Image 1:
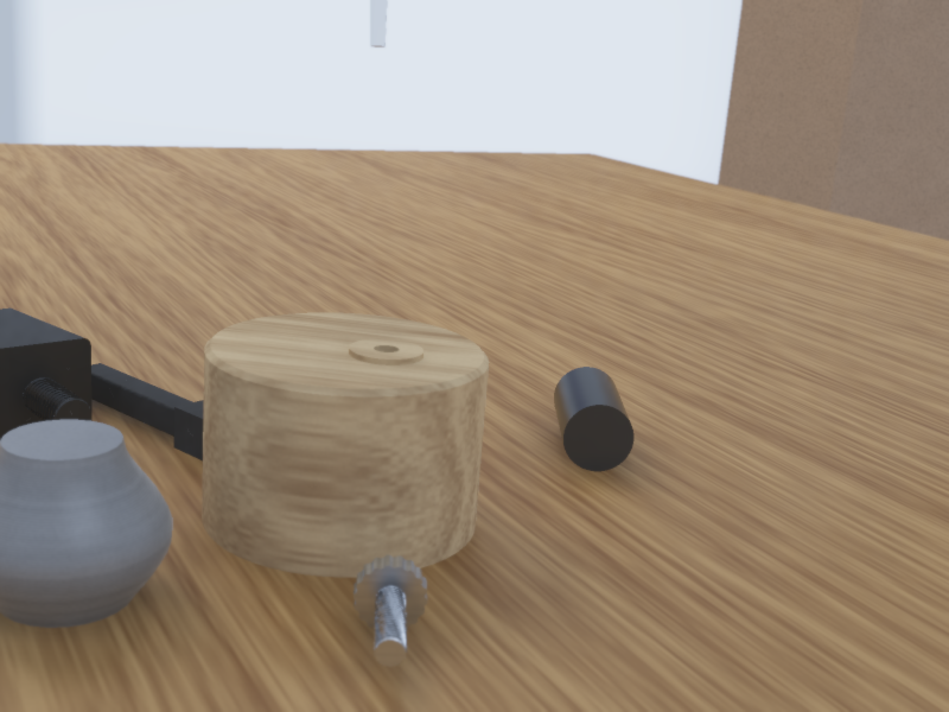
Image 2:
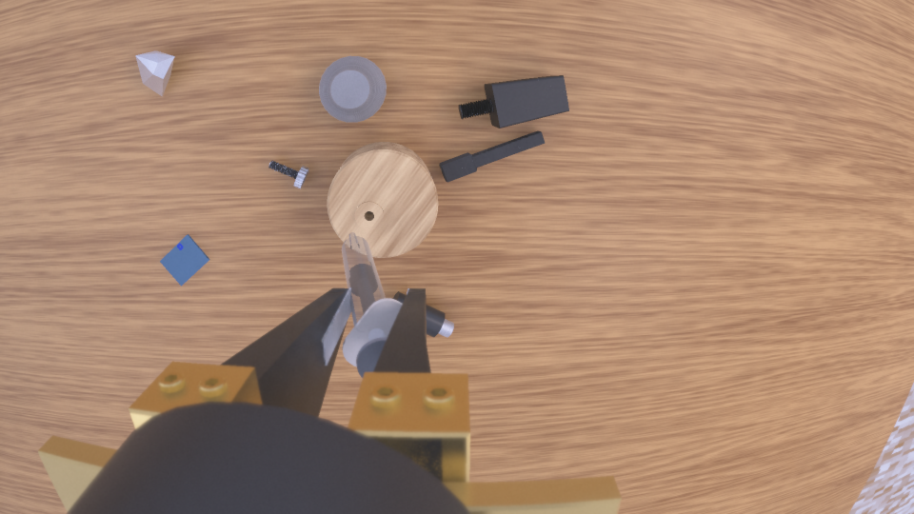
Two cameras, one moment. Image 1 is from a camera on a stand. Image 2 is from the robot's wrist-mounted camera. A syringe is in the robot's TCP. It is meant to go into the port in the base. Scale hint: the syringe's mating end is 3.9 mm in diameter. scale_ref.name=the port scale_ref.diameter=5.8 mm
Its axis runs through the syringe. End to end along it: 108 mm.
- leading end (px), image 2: (352, 235)
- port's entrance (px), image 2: (369, 216)
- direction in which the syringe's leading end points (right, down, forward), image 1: [-0.03, 0.99, 0.14]
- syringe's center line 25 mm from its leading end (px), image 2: (356, 254)
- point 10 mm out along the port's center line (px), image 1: (389, 305)
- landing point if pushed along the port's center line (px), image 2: (360, 202)

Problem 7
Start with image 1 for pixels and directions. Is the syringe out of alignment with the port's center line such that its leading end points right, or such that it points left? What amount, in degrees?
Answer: 2 degrees right

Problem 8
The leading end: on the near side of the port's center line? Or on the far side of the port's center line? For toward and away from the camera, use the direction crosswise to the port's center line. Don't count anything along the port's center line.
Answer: near side
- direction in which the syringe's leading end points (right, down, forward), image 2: [-0.26, -0.34, 0.90]
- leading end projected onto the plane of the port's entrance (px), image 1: (361, 357)
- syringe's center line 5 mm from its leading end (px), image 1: (378, 21)
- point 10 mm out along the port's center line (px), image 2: (368, 220)
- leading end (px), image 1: (377, 46)
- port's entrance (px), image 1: (386, 348)

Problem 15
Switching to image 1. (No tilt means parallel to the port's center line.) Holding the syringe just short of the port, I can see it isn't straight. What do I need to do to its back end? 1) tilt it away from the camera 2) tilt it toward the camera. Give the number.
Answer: 2

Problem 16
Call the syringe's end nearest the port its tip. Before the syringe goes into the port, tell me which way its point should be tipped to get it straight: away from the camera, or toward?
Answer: Away

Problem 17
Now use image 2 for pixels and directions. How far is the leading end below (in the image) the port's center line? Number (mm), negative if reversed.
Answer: -8.3

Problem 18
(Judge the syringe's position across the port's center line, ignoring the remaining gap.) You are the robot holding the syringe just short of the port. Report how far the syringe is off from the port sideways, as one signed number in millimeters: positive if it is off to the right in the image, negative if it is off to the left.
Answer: -4.6 mm
